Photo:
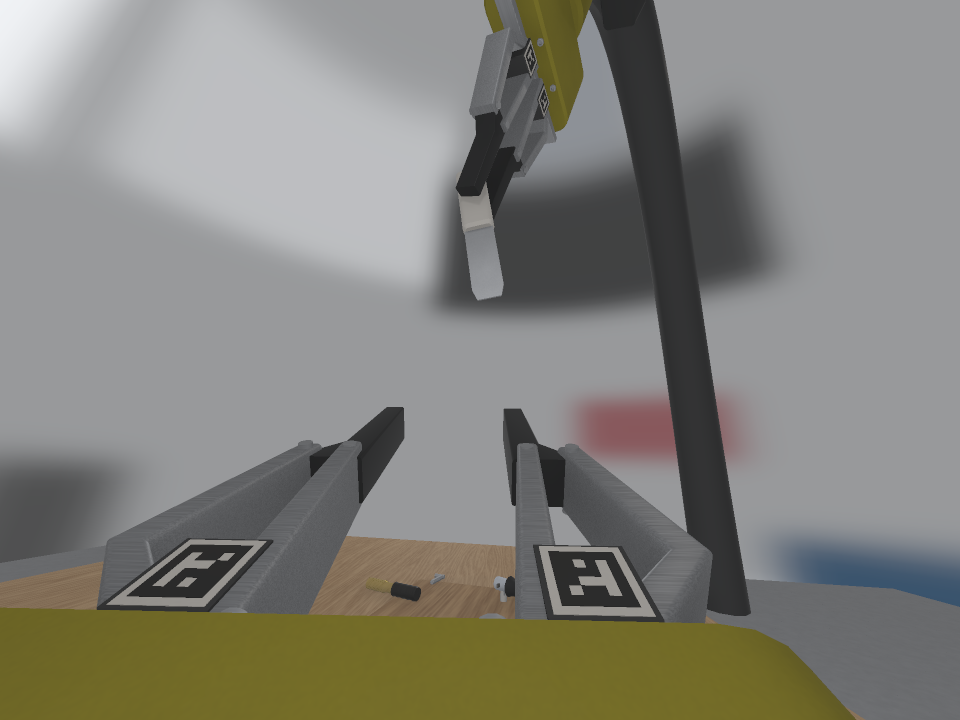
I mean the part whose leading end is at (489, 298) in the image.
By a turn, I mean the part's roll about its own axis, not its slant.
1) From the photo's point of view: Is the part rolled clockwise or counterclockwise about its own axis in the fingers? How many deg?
Clockwise, 16°

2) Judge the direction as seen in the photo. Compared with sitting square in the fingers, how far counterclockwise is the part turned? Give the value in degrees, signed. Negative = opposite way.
-16

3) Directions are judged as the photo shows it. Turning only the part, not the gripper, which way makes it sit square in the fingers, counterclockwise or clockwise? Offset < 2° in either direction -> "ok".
Counterclockwise

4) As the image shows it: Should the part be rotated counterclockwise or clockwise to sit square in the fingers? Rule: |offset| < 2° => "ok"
Counterclockwise
